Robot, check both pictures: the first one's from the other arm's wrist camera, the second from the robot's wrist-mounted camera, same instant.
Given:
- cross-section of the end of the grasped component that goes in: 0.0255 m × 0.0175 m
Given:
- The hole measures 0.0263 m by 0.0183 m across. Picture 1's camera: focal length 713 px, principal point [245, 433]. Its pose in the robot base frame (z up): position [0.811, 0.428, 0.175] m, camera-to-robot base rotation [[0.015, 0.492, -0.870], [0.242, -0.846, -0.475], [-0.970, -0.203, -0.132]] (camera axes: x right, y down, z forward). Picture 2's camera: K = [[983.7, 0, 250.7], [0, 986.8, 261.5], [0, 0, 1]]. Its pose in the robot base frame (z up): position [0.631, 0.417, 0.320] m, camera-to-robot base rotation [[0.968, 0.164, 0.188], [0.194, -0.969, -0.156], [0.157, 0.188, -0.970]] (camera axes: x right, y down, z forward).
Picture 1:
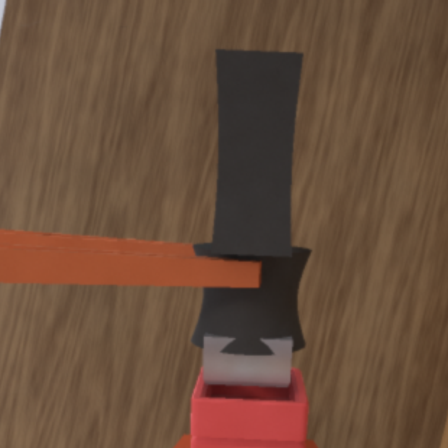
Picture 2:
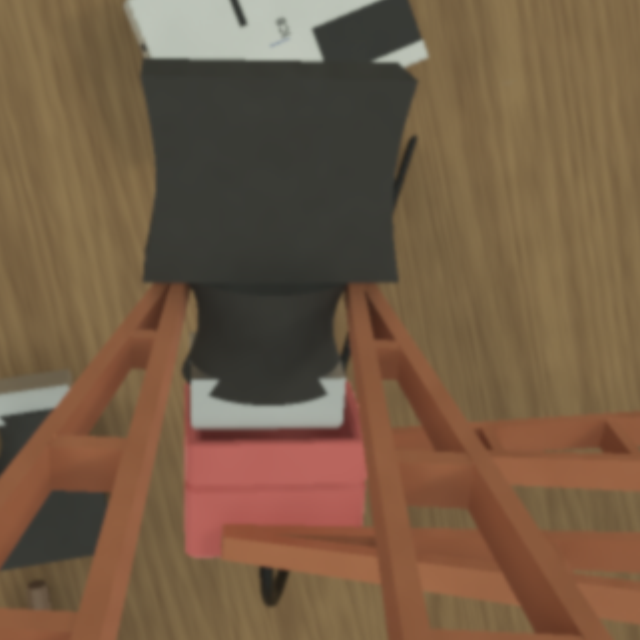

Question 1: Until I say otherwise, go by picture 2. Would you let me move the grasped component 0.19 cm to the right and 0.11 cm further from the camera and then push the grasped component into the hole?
Yes. It's already straight, so go ahead.
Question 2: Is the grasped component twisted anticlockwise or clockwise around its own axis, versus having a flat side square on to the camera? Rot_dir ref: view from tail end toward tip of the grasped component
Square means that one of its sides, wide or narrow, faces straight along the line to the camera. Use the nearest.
anticlockwise
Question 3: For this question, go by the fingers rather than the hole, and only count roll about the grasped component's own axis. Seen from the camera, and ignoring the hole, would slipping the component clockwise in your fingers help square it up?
Yes
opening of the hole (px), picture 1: [250, 382]
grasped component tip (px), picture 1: [247, 371]
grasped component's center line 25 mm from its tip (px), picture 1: [252, 253]
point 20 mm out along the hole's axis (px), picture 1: [254, 288]
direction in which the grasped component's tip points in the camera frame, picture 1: [-0.04, 0.95, 0.32]
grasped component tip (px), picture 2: [262, 403]
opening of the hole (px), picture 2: [273, 409]
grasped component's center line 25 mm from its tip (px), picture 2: [267, 272]
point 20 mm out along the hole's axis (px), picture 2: [277, 306]
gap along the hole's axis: 0.18 cm
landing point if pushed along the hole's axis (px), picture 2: [262, 412]
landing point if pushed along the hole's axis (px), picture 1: [246, 379]
